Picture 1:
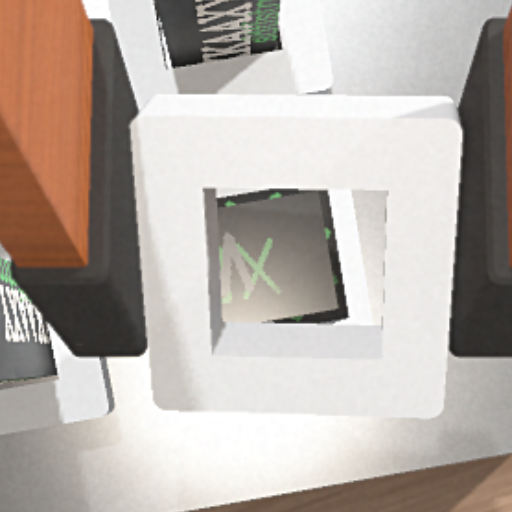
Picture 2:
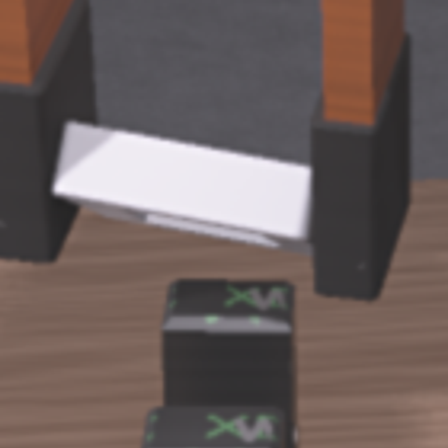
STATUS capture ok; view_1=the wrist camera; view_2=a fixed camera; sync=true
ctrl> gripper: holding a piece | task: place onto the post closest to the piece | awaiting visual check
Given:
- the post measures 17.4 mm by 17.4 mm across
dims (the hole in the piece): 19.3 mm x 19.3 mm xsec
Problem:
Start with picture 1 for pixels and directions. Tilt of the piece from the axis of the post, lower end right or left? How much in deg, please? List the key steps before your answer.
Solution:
Lower end at [301, 246]
10 mm back along its center line: [295, 278]
If it were straight, that would be at [306, 237]
The difference has a component of 10.7 px left
At about 9.25 px/mm, that's 10.7 / 9.25 = 1.2 mm
Its top leans asin(1.2 / 10) = 7° that way, so its lower end points right
Final answer: 7° right
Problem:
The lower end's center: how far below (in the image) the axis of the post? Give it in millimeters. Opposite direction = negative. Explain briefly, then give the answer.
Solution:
Lower end at [301, 246], post at [270, 259]
Gap along the axis ≈ 10.3 mm
Pushed straight on, it lands at [297, 254]
Its miss has a component of 5.7 px up in the image
Scale that way ≈ 8.15 px/mm
Offset = 5.7 / 8.15 = 0.7 mm
Final answer: -0.7
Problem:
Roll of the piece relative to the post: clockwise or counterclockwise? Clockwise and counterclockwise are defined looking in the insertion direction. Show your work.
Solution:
Across its lower end, its midline runs from [156, 243] to [448, 248]
Matched to the post, that would run from [160, 267] to [448, 224]
So it's rolled about 10° clockwise
Final answer: clockwise
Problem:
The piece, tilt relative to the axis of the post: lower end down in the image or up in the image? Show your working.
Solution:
Lower end at [301, 246]
10 mm back along its center line: [295, 278]
If it were straight, that would be at [306, 237]
The difference has a component of 40.5 px down in the image
At about 9.45 px/mm, that's 40.5 / 9.45 = 4.3 mm
Its top leans asin(4.3 / 10) = 25° that way, so its lower end points up in the image
Final answer: up
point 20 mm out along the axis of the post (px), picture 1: [275, 244]
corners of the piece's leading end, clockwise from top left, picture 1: [145, 93], [458, 95], [440, 381], [167, 375]
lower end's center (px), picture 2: [201, 228]
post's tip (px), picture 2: [229, 298]
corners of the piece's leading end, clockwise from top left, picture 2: [50, 191], [304, 239], [343, 262], [105, 217]
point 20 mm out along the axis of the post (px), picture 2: [225, 161]
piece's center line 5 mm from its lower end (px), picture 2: [208, 192]
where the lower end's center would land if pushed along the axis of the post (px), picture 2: [203, 298]
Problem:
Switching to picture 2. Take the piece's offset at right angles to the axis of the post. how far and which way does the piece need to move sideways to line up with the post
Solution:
3.4 mm right
